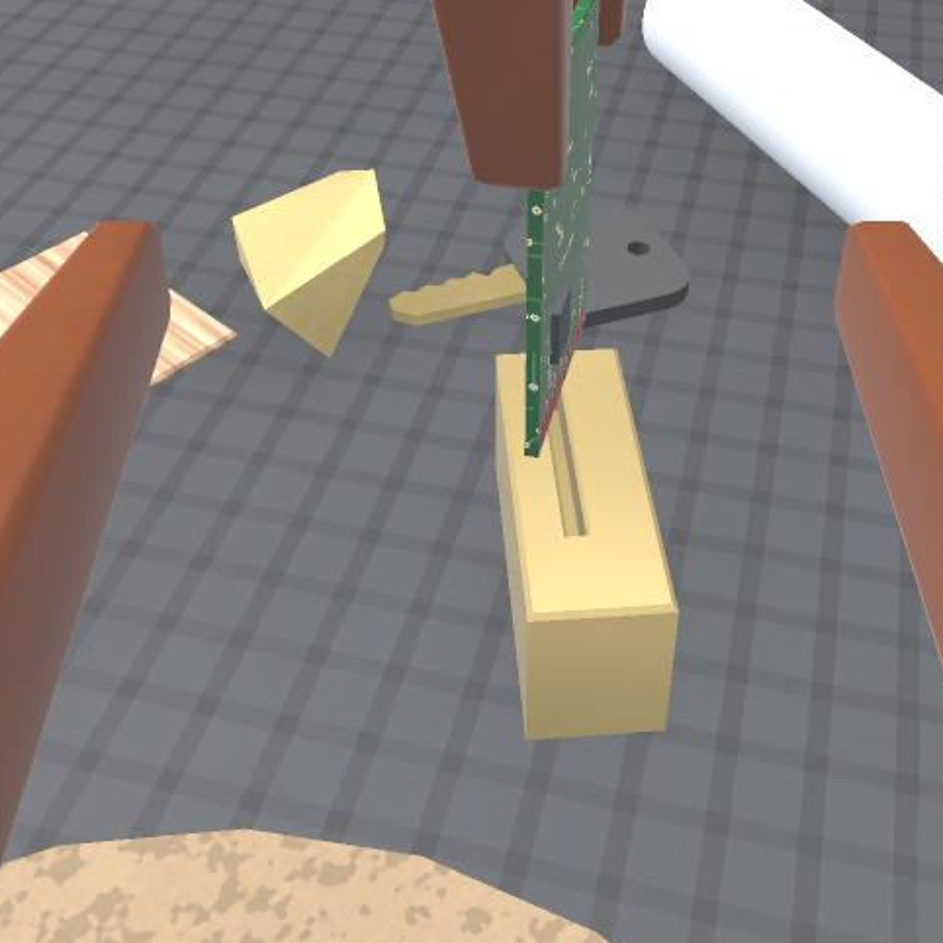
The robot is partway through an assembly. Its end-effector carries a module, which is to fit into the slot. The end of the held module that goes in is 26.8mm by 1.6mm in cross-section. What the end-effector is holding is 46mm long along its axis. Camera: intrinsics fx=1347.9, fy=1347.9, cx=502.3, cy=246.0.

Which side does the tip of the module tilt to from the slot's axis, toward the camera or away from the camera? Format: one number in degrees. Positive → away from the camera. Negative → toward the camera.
0
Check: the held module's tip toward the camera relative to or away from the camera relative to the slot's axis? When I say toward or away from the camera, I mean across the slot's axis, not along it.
away
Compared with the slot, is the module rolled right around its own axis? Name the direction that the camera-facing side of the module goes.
no
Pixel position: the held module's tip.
[557, 383]
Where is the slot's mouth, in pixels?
[562, 449]
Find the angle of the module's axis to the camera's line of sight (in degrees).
49 degrees
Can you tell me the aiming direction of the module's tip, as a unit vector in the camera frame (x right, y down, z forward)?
[0.00, 0.82, 0.57]
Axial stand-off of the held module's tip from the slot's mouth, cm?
0.71 cm
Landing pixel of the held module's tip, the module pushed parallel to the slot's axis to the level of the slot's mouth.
[555, 426]
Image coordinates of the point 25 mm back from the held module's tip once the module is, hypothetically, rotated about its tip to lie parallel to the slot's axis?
[562, 212]
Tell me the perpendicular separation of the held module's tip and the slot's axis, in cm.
0.41 cm
